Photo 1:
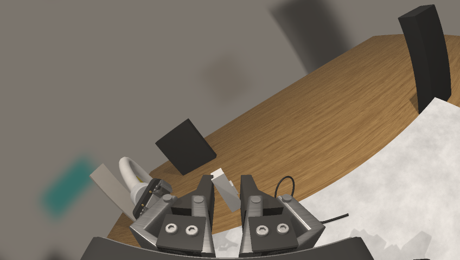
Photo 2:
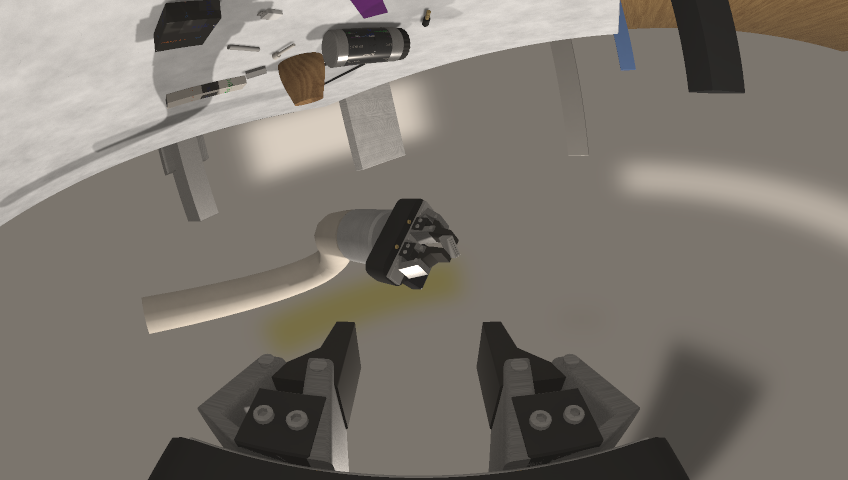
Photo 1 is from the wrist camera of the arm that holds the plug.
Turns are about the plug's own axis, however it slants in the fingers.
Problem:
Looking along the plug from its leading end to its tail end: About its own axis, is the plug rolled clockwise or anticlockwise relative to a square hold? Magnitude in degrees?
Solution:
clockwise, 29°

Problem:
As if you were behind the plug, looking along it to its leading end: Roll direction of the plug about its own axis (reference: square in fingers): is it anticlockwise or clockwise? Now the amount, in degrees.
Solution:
anticlockwise, 29°

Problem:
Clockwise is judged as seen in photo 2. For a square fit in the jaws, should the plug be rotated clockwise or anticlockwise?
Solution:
anticlockwise

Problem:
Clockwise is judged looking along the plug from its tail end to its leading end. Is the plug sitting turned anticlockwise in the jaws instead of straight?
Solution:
yes

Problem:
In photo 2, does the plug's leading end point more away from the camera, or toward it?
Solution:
toward
